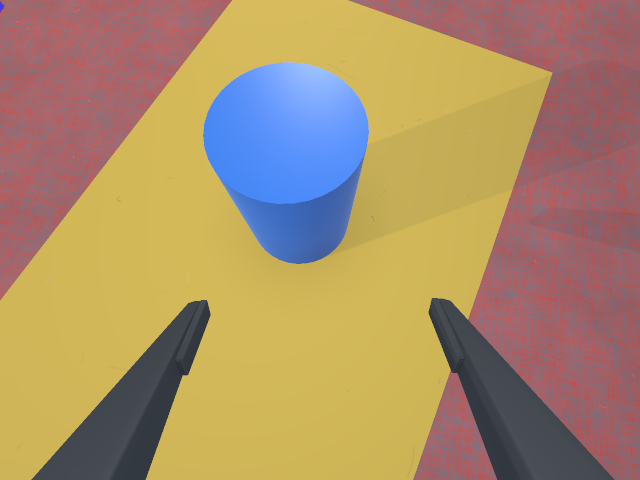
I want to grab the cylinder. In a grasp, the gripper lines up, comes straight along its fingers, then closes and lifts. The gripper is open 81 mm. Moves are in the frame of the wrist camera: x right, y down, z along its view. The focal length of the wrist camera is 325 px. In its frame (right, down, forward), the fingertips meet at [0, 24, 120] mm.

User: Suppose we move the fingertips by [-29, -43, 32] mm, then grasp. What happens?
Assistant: A finger hits the cylinder on the way in.

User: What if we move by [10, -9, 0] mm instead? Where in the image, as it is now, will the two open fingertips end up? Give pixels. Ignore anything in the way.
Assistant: [236, 282] and [456, 280]

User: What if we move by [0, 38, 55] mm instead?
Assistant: [244, 357] and [395, 355]

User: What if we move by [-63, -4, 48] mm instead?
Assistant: [118, 280] and [276, 279]

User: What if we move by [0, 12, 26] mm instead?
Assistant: [228, 322] and [410, 320]

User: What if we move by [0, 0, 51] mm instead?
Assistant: [242, 286] and [396, 285]

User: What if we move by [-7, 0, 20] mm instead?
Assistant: [209, 297] and [398, 295]

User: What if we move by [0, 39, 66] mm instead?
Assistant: [248, 351] and [390, 350]
